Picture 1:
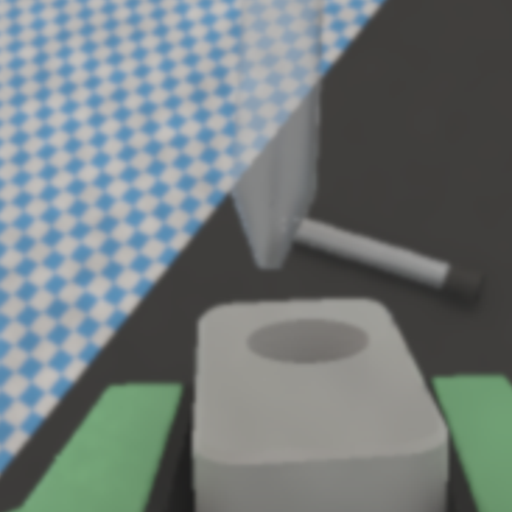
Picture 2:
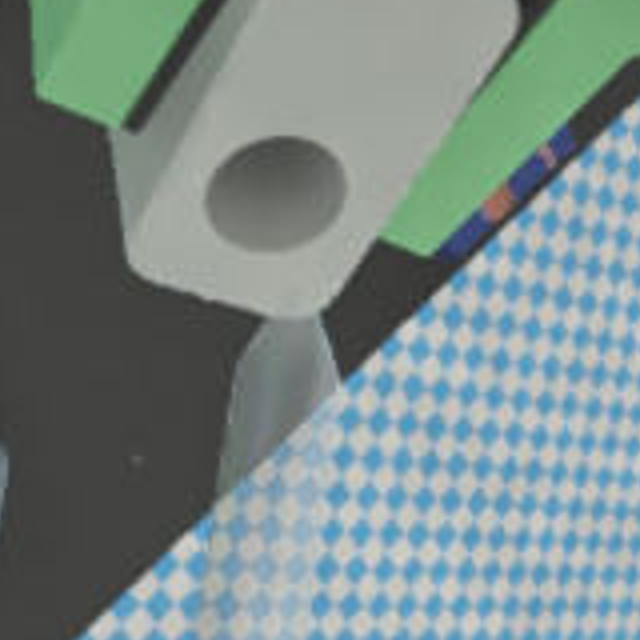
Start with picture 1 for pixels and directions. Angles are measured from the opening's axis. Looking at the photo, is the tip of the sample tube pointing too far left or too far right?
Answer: It's pointing too far left.
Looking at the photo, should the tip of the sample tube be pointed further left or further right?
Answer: It should be pointed further right.
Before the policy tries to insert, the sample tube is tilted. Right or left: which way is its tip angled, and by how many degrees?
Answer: Left, 4 degrees
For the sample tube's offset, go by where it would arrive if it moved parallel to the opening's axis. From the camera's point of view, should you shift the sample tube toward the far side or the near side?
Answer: The near side
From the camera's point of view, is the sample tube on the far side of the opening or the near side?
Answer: The far side
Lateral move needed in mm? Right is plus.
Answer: 3.8 mm
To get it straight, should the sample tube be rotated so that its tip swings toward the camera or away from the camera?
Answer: Away from the camera
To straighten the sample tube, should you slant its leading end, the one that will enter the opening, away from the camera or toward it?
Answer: away
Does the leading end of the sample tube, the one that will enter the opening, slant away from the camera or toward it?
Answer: toward
